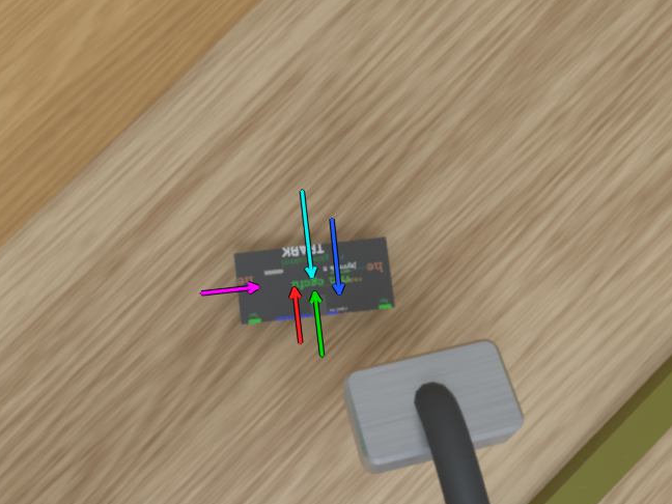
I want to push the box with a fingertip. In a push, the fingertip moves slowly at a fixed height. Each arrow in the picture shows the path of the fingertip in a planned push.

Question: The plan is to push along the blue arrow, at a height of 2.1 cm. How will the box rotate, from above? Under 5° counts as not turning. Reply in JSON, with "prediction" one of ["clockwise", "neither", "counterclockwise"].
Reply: {"prediction": "clockwise"}
